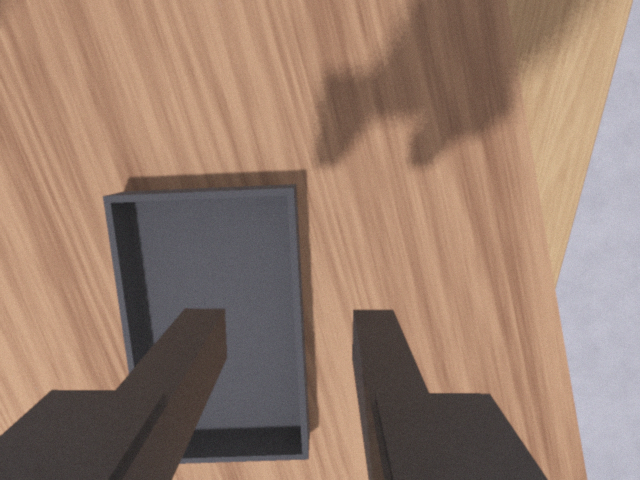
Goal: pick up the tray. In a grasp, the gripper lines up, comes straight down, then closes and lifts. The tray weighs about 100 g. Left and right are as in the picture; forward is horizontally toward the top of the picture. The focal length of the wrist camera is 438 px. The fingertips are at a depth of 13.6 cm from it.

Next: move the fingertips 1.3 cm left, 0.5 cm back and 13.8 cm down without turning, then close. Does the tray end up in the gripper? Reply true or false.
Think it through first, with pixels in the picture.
Open fingertips: [253, 247] and [316, 248]
Their height above the table: 1.4 cm
Way in: clear.
The fingers overlap it by 1.3 cm from their tips.
Width at the pads: 0.5 cm
Once gripped, the pads press on it head-on.
Weight: about 100 g
Center of mass: [219, 324], 7.4 cm horizontally from the middle of where it's gripped
The pads can hold that.
Answer: true
